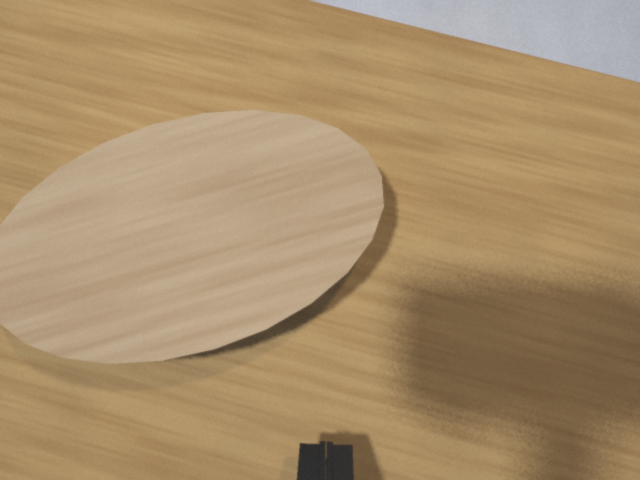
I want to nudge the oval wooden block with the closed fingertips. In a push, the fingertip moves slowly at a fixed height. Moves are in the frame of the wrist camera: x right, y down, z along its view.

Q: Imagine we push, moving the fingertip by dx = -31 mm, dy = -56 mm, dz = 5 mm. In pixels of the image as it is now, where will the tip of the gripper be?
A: [200, 245]

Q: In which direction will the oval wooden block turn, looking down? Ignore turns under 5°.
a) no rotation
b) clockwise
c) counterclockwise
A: a

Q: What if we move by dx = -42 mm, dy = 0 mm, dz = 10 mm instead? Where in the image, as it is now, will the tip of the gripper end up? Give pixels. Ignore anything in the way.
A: [162, 460]
